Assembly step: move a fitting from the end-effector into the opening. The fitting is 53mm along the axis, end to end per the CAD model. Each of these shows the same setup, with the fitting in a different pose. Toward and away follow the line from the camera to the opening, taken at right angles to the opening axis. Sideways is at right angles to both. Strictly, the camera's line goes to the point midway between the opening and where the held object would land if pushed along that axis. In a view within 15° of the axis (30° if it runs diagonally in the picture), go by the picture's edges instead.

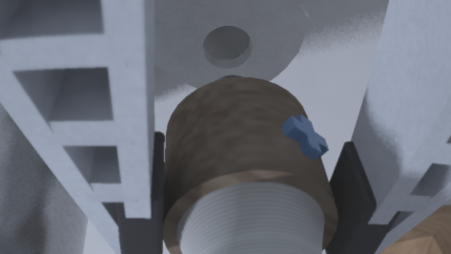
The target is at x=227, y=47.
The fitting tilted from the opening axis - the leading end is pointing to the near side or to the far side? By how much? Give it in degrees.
0.0°
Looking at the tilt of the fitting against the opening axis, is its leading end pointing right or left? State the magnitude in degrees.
0.0°

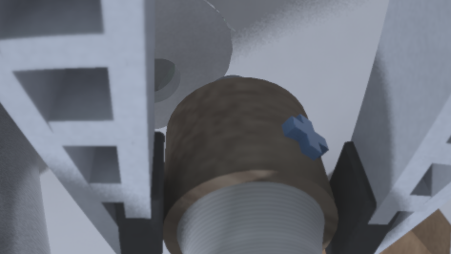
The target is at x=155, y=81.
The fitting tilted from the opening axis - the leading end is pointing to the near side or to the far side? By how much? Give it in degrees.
8.4° to the far side
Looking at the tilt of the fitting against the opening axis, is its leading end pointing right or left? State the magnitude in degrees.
14.7° right
